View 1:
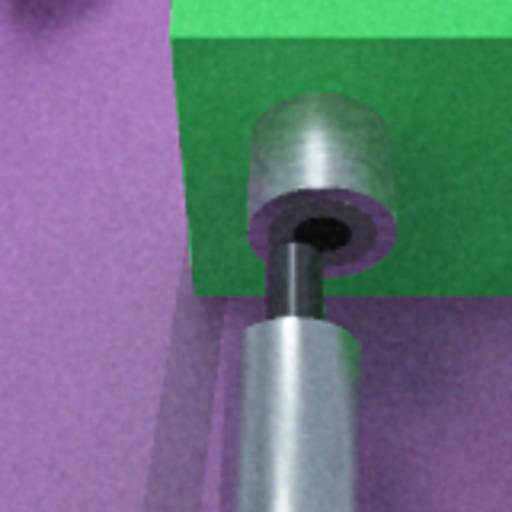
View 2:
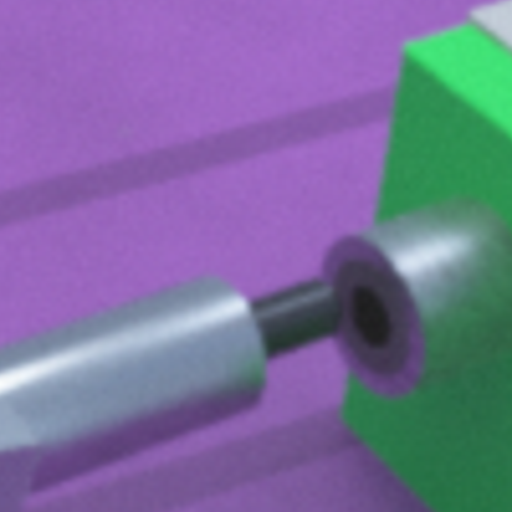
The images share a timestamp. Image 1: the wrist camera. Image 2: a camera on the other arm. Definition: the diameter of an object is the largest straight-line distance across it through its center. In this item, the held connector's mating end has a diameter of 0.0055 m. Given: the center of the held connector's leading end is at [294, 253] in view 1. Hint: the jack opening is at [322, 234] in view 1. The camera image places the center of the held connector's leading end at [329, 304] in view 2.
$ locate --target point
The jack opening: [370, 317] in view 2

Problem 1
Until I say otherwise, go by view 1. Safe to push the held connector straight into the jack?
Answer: Not yet. Shift the held connector 2.7 mm right. Then push it straight in.
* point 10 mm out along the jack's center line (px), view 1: [324, 324]
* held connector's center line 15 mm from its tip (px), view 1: [294, 397]
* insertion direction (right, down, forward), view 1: [0.00, -0.65, 0.76]
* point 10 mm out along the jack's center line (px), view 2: [276, 353]
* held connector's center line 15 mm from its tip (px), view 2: [185, 357]
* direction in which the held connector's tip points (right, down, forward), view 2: [0.85, -0.33, 0.41]
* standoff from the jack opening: 2.5 mm
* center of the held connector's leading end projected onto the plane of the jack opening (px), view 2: [352, 296]
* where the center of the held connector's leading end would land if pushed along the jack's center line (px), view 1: [294, 231]
